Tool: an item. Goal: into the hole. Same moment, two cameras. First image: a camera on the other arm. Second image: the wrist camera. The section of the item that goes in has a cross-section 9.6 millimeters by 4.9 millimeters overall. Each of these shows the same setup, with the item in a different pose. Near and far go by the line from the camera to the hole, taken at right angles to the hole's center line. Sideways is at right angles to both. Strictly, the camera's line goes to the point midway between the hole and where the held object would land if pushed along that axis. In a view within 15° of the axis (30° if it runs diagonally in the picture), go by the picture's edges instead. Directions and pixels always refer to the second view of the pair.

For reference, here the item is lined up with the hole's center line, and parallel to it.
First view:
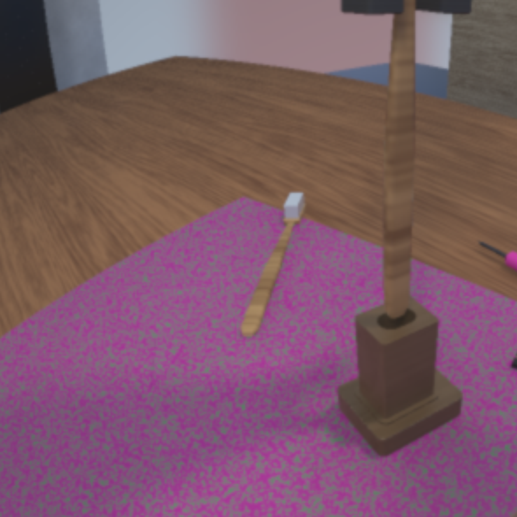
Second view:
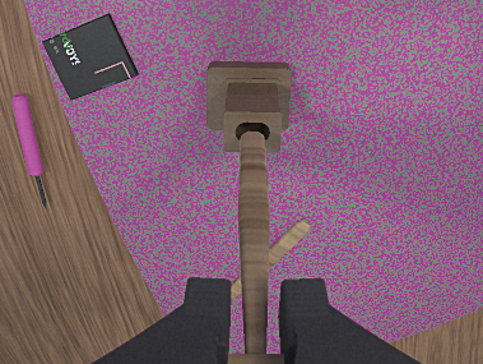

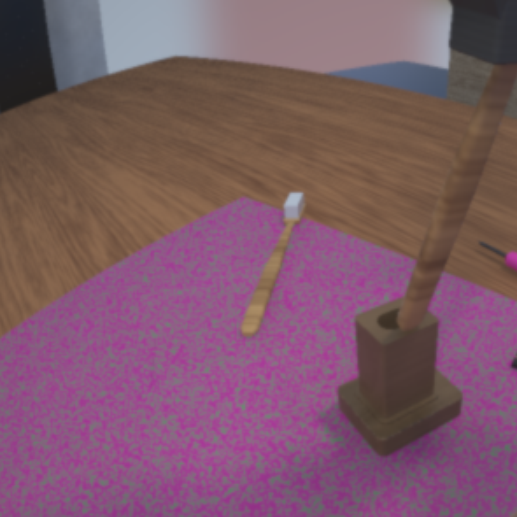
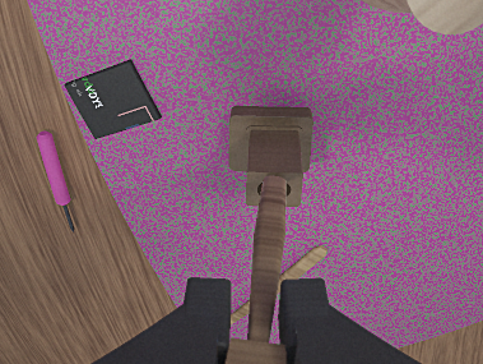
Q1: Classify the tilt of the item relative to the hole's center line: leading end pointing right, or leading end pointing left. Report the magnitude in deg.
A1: 2 degrees right
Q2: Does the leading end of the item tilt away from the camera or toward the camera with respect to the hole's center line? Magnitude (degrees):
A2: 17 degrees away
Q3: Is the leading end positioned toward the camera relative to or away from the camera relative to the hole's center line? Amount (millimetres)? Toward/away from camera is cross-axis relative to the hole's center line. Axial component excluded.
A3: 6.4 mm toward
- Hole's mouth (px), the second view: [274, 189]
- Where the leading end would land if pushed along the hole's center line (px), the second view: [274, 178]

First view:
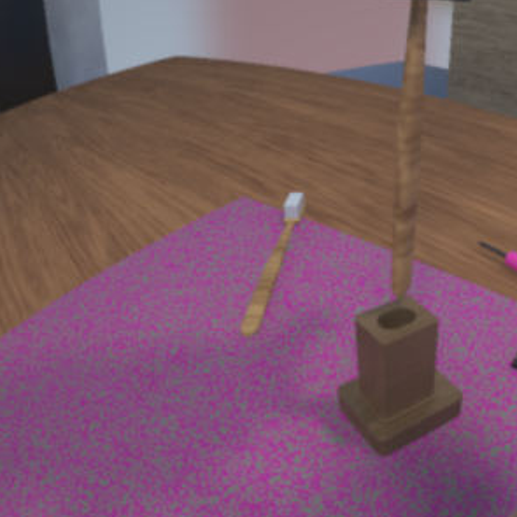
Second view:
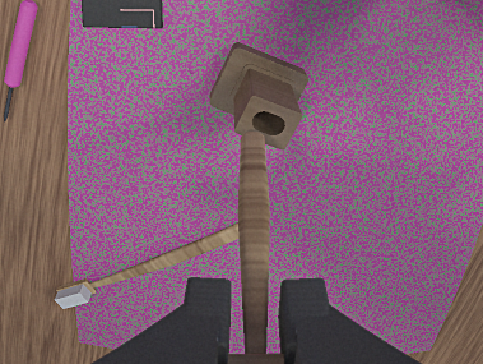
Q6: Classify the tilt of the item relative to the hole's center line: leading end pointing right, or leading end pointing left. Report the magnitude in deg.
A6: 2 degrees right
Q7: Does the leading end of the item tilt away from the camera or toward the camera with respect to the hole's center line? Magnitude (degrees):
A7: 1 degree away
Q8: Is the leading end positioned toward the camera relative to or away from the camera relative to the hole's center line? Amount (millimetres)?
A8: 1.4 mm away
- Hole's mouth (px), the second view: [268, 123]
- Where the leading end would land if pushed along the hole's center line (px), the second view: [251, 129]

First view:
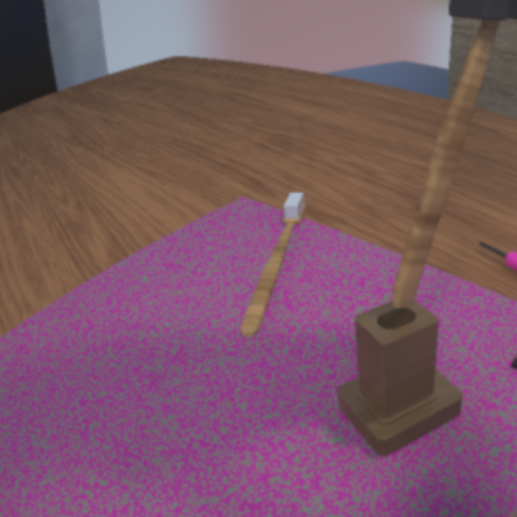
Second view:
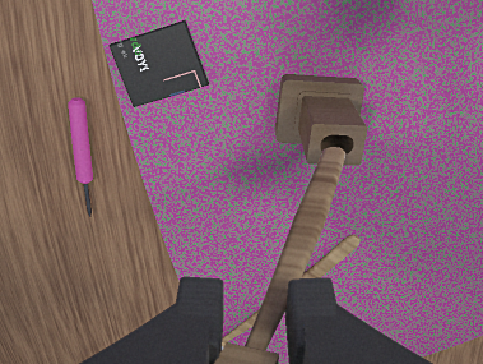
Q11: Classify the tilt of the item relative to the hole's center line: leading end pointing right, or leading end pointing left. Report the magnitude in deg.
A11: 15 degrees right
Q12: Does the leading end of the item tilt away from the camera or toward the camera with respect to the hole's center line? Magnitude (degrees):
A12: 8 degrees away
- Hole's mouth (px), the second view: [337, 145]
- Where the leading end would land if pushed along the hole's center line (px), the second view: [333, 145]

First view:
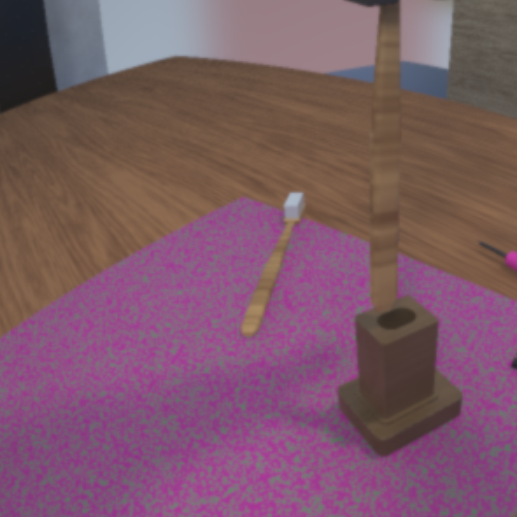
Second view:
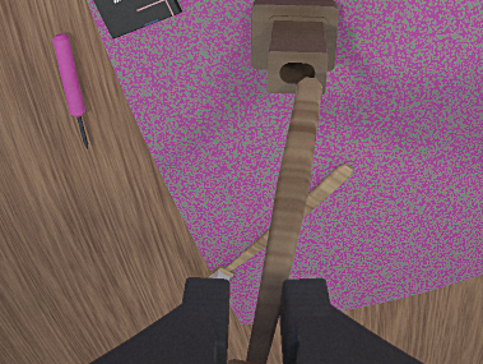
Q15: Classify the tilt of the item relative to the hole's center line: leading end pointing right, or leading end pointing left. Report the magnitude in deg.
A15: 6 degrees right
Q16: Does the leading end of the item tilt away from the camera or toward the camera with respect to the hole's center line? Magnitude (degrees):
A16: 7 degrees toward
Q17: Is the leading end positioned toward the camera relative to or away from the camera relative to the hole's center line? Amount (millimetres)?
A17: 0.4 mm away
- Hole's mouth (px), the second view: [297, 73]
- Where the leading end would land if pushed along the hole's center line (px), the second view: [310, 74]
